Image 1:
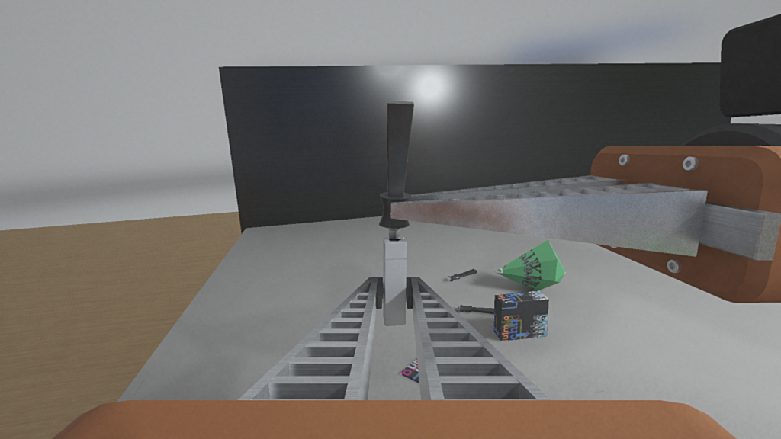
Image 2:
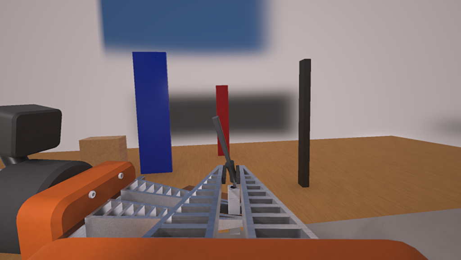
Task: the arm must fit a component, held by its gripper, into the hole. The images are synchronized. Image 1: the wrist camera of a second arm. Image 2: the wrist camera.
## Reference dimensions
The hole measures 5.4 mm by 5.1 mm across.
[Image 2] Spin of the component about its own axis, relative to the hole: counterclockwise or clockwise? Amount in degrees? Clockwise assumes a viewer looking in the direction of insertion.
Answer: Hard to tell from this view: somewhere between 22.0 degrees clockwise and 16.0 degrees counterclockwise. A closer look or another angle would help.
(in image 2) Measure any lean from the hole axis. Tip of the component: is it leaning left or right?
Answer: Right.
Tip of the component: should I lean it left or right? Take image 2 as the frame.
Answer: Left.
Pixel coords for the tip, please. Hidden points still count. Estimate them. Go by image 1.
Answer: [393, 236]
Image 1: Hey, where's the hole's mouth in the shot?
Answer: [394, 239]
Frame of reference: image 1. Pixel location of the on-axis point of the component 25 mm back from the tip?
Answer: [396, 178]
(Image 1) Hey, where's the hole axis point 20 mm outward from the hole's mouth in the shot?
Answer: [394, 189]
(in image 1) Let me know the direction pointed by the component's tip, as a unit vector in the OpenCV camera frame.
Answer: [-0.05, 0.89, 0.46]
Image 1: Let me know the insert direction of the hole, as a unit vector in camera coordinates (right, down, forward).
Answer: [-0.01, 0.98, 0.21]
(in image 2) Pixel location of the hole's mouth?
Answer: [233, 187]
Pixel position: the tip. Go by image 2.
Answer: [236, 185]
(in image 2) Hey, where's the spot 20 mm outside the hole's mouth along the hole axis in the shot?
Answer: [232, 160]
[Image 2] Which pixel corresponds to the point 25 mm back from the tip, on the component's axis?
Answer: [226, 154]
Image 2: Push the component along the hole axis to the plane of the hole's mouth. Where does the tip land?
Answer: [236, 186]
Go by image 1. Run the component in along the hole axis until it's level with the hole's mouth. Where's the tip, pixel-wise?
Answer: [393, 238]
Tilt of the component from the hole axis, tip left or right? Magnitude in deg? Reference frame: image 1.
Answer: Left, 2.4 degrees
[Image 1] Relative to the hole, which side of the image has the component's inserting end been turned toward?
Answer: Left
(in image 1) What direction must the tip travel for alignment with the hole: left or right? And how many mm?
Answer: Right, 0.4 mm
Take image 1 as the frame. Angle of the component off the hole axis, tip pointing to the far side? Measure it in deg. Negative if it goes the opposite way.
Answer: 14.9
